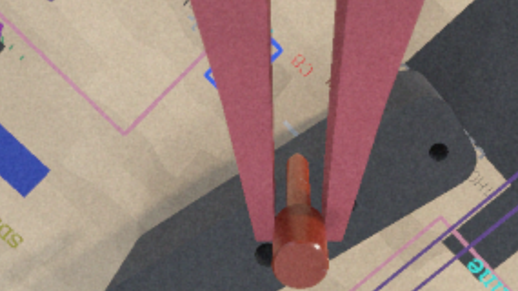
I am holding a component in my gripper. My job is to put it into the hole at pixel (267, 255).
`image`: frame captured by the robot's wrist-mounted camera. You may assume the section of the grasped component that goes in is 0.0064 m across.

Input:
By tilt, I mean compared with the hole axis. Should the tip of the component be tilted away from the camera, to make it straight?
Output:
Yes
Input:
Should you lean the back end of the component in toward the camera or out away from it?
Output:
toward
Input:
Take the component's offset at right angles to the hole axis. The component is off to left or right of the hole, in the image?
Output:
Right
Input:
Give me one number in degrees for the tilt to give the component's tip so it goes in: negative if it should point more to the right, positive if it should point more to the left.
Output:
-4°
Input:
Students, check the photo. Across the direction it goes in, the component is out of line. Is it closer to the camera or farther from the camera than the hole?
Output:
Closer
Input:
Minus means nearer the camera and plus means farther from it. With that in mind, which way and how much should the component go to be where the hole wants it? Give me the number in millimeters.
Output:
+35.0 mm
